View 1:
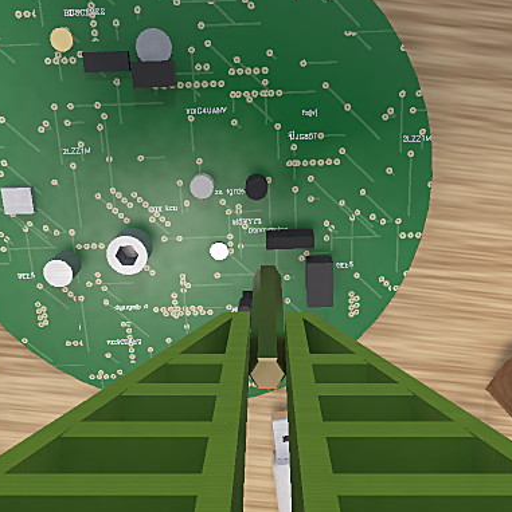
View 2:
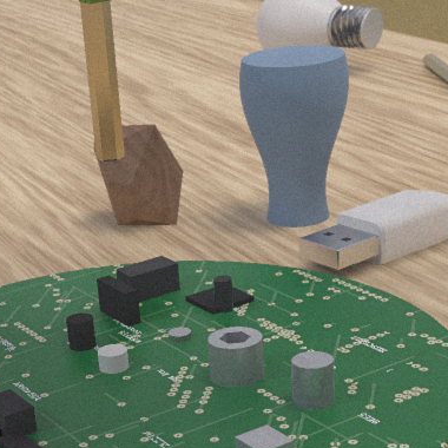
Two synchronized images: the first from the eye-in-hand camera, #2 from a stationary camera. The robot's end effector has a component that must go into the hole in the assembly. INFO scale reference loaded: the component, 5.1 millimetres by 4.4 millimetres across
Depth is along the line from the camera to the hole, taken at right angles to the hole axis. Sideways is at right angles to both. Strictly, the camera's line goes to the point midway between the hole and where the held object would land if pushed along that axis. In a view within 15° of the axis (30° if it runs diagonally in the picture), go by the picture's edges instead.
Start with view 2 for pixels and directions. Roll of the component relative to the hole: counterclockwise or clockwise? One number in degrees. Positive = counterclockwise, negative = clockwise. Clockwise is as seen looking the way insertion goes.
-2
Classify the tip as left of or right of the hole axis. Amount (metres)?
left, 0.0191 m
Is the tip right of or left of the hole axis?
left
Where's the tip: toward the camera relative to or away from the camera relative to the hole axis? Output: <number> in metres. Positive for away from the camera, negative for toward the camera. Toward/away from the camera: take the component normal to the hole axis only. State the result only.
0.0259
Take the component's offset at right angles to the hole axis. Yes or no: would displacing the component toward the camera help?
Yes
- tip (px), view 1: (267, 275)
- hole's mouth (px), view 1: (126, 255)
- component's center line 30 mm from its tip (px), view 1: (267, 345)
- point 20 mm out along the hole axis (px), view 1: (105, 285)
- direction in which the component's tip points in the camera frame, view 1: [0.00, -0.33, 0.95]
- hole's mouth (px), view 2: (235, 337)
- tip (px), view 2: (110, 158)
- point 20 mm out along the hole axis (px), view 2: (228, 224)
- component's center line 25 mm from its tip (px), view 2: (96, 13)
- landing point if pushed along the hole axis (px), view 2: (123, 291)
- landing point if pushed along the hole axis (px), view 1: (267, 238)
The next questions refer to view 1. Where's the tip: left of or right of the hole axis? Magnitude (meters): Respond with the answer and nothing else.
right, 0.0284 m
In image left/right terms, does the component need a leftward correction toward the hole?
Yes
